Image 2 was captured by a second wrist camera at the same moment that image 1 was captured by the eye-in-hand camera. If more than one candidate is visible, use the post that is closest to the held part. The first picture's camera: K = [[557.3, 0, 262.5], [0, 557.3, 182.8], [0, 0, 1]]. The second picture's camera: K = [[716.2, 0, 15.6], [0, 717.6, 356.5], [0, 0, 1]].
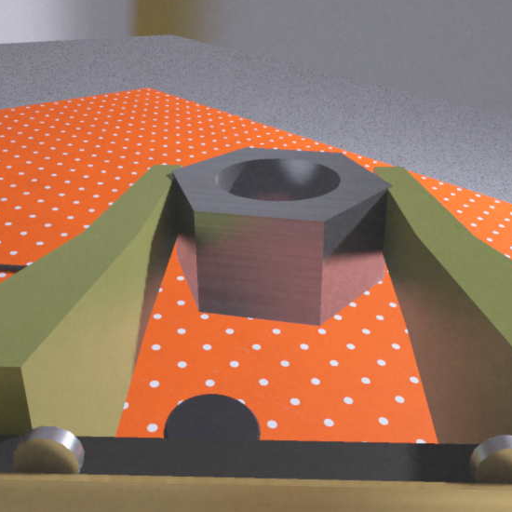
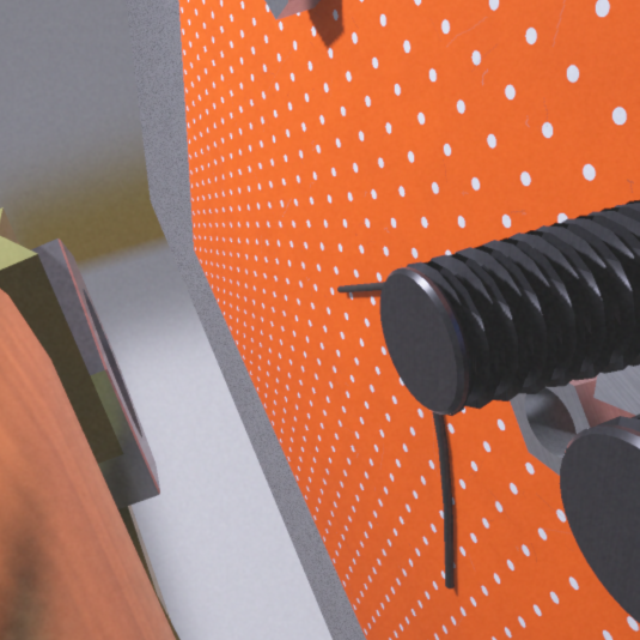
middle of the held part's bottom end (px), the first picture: [277, 268]
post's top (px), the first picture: [213, 426]
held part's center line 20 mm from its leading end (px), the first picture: [277, 179]
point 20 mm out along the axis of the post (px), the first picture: [220, 360]
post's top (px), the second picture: [415, 342]
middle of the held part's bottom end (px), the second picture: [112, 362]
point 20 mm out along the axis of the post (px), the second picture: [284, 378]
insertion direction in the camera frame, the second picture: [0.96, -0.27, -0.10]
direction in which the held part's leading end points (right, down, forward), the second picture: [0.92, -0.37, -0.16]
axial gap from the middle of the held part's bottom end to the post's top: 44.7 mm
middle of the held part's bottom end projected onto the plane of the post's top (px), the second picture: [403, 279]
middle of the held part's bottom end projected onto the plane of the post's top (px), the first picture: [254, 427]
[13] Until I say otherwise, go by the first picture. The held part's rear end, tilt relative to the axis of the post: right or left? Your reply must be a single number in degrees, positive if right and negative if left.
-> -7
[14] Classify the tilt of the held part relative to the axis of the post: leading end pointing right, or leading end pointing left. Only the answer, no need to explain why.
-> right
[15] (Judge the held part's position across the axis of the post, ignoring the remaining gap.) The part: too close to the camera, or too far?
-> Too far
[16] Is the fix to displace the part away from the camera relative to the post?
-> No
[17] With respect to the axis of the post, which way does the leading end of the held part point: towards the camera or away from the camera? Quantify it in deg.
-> towards, 2°
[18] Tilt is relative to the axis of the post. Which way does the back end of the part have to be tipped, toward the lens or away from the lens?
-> Toward the lens
